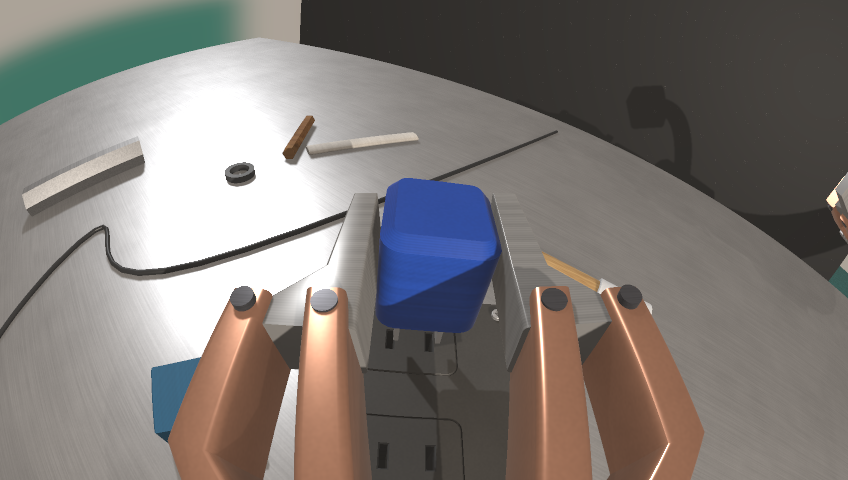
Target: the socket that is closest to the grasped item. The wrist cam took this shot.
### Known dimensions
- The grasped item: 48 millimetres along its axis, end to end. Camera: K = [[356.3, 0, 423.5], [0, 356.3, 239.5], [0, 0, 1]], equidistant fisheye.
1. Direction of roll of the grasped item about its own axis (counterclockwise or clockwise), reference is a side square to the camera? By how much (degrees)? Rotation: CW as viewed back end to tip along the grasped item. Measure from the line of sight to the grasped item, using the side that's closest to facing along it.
Counterclockwise, 9°

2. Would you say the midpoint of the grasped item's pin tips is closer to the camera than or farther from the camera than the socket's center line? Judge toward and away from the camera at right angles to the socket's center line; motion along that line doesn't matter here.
Closer

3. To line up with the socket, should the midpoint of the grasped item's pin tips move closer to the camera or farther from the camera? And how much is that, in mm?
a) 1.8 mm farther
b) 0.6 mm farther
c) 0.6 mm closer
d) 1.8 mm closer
a

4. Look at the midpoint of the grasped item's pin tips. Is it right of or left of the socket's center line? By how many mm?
Right, 1.7 mm

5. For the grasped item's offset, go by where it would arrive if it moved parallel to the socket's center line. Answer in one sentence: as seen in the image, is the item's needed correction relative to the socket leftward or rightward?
Its needed correction is leftward.
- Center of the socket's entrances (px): (409, 340)
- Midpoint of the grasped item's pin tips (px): (416, 334)
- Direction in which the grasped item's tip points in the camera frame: [-0.13, 0.76, 0.63]
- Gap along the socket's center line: 6.8 mm
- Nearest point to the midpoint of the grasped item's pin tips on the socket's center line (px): (412, 328)
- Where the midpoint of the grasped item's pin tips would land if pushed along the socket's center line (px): (414, 346)
